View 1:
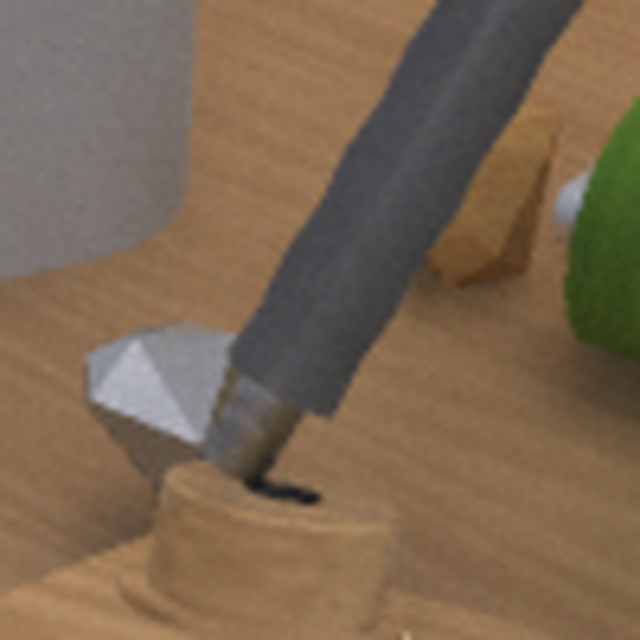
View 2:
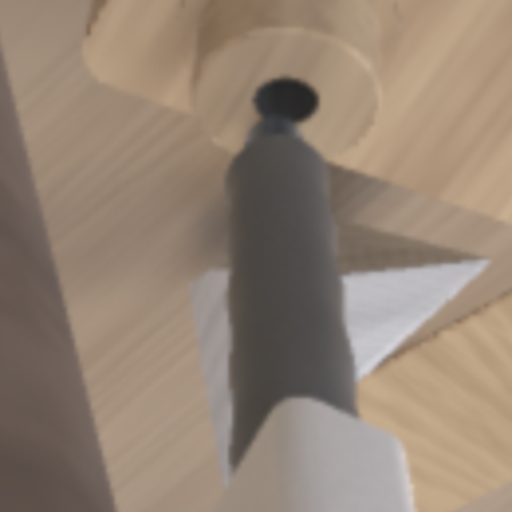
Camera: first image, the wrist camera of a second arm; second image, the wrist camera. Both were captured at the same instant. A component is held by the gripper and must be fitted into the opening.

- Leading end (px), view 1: (230, 466)
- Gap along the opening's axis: 0.1 cm
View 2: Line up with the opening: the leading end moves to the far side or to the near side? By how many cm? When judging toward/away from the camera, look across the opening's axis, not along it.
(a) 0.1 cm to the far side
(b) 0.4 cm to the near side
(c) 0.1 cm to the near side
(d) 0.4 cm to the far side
b
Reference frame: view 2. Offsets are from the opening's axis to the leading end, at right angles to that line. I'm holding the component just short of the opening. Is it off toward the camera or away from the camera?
It's off away from the camera.
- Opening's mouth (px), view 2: (286, 101)
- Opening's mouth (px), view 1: (283, 492)
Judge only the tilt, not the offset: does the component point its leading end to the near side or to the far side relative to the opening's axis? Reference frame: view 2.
Far side
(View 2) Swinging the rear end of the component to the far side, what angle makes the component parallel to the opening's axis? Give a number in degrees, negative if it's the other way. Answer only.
19
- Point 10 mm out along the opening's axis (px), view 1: (309, 360)
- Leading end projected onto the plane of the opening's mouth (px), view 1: (228, 479)
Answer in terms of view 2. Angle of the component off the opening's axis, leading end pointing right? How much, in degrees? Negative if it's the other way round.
-4
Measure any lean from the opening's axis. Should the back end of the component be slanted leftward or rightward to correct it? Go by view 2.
It should be slanted leftward.
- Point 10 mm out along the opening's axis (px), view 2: (282, 188)
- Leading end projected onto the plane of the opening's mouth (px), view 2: (274, 133)
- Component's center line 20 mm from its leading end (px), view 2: (283, 265)
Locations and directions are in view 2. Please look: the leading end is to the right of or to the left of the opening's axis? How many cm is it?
0.1 cm left
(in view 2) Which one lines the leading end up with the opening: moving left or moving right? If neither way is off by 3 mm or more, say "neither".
neither
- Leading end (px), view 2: (273, 141)
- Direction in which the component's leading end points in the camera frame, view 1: [-0.48, 0.81, 0.35]
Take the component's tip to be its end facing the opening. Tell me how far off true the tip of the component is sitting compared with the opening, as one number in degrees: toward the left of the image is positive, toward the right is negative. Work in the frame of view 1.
20°
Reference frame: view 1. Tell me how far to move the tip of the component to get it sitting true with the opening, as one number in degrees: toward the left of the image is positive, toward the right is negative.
-20°
